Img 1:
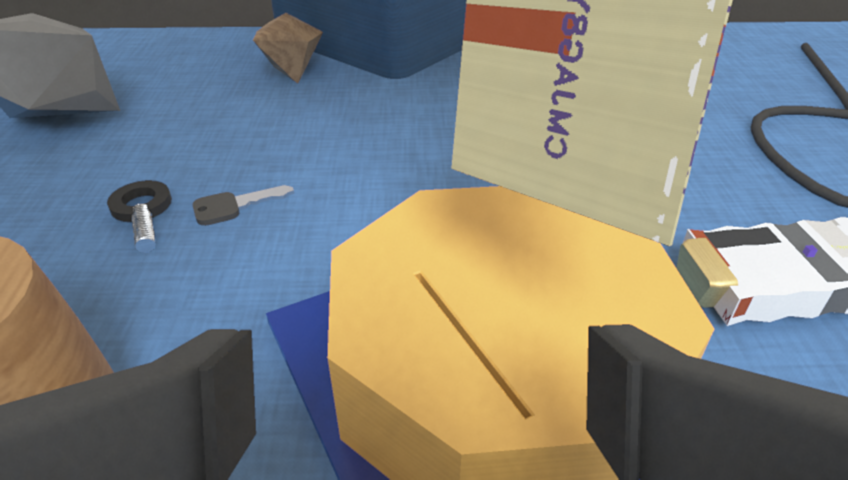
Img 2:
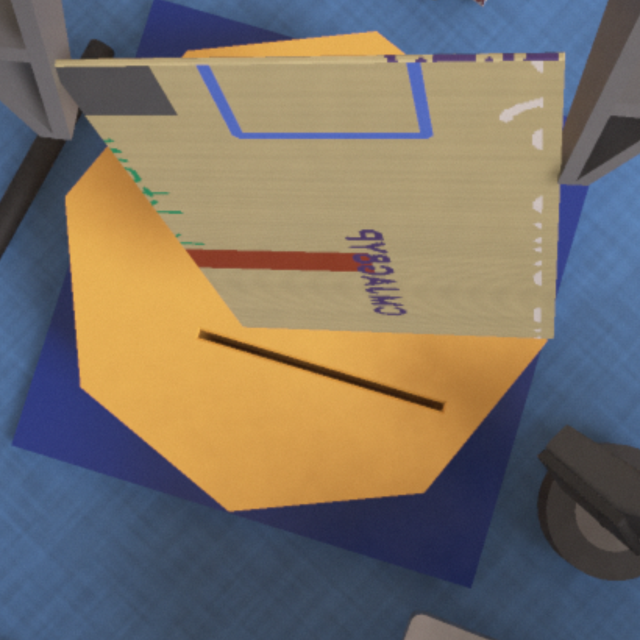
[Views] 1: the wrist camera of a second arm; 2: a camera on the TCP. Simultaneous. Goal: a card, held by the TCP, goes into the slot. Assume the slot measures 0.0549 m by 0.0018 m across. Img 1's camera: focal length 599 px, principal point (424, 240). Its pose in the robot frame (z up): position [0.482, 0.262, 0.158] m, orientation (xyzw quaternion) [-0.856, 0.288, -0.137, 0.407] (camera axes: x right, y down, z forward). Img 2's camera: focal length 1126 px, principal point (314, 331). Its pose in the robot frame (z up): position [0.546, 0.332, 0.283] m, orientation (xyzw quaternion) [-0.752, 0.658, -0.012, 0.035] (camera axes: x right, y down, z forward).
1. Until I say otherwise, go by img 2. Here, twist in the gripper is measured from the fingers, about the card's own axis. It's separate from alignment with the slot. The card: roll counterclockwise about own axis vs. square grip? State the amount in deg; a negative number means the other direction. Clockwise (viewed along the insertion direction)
-1

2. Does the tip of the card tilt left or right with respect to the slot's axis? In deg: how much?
Right, 9°

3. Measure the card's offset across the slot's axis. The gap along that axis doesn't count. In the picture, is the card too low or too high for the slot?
It's too high in the picture.

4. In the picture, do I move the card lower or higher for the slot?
Move it lower in the picture.

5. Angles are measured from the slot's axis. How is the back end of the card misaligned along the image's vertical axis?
Tilted up

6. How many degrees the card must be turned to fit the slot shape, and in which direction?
13° clockwise
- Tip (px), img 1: (545, 201)
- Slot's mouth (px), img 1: (466, 335)
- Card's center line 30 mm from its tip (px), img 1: (569, 46)
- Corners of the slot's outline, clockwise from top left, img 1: (415, 274), (421, 272), (530, 412), (524, 415)
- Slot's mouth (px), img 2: (320, 370)
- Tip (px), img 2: (394, 330)
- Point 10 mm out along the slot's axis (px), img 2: (319, 368)
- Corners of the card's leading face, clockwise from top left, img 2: (251, 323), (545, 333), (545, 338), (250, 327)
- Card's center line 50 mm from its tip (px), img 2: (349, 208)
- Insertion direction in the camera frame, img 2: [0.03, 0.07, 1.00]
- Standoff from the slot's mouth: 46.9 mm
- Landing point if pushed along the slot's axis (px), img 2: (385, 346)
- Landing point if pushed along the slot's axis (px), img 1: (521, 353)
